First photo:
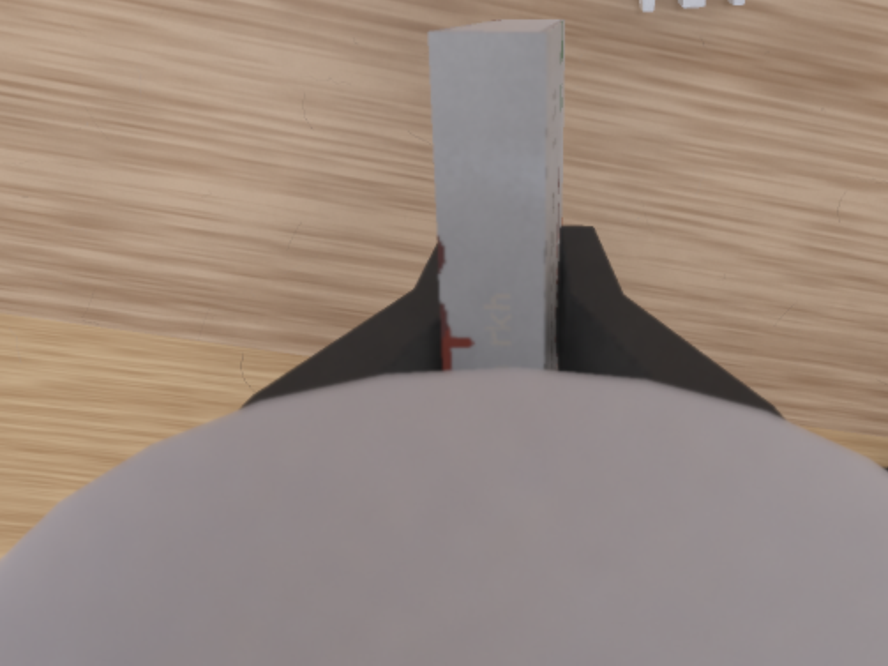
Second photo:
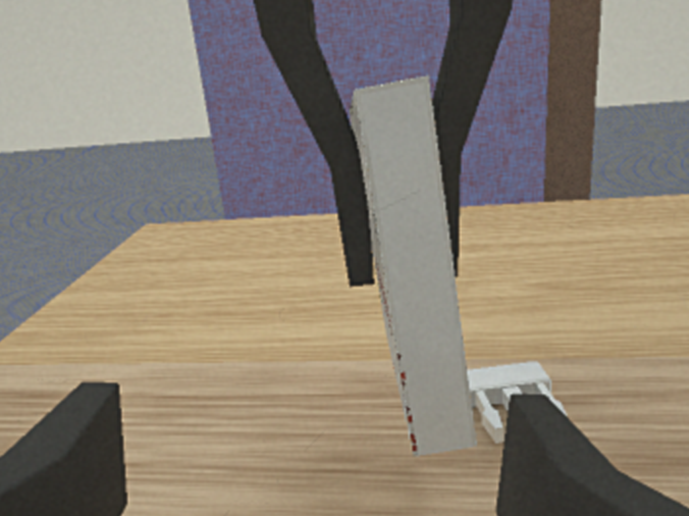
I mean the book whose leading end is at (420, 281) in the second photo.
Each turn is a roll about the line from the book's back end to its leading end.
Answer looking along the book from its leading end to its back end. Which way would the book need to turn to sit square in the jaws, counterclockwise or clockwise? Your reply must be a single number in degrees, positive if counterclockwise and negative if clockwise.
-5
